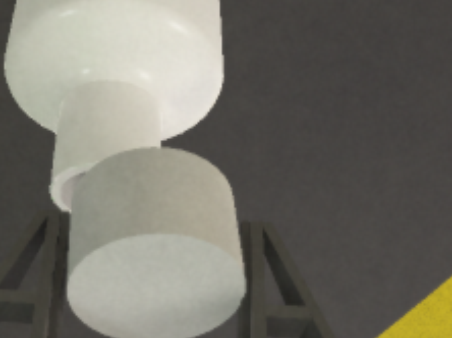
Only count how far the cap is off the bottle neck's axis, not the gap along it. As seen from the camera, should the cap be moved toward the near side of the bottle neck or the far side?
far
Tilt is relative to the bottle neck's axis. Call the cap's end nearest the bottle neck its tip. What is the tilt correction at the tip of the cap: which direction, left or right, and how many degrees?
Right, 3°
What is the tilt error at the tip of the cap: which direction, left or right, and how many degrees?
Left, 3°
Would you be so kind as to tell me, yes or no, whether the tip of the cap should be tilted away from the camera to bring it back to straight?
No
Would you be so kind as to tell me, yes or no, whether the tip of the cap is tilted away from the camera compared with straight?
Yes
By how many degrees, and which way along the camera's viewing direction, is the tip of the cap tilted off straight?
11° away from the camera
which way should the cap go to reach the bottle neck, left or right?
left
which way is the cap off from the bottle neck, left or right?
right
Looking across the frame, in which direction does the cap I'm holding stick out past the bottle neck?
To the right.
